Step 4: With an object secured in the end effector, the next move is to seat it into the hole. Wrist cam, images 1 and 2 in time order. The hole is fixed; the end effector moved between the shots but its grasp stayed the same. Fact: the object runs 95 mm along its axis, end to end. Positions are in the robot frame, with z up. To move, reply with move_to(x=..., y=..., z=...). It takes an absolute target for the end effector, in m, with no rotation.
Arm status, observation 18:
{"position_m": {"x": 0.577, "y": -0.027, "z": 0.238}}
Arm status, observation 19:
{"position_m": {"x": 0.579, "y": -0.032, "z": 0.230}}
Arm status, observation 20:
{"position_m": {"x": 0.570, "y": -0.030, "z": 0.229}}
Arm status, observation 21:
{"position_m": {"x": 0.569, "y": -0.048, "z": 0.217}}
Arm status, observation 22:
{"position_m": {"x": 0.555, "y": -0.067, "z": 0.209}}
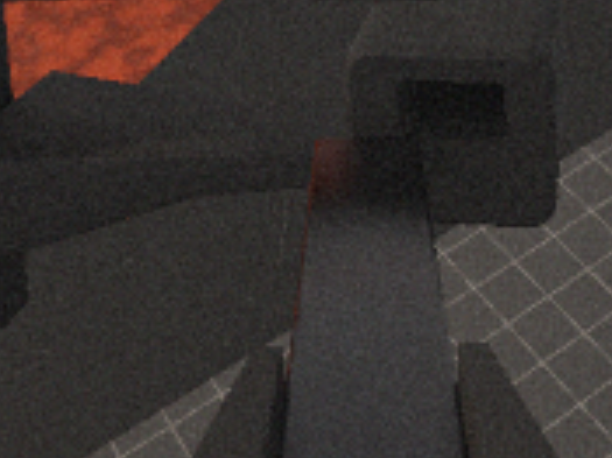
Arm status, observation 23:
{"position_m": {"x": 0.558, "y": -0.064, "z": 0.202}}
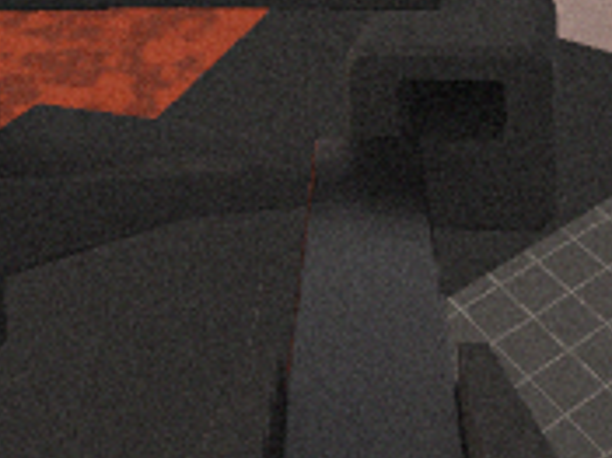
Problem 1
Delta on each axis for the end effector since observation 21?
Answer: {"x": -0.011, "y": -0.016, "z": -0.015}
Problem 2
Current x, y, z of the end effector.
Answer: {"x": 0.558, "y": -0.064, "z": 0.202}
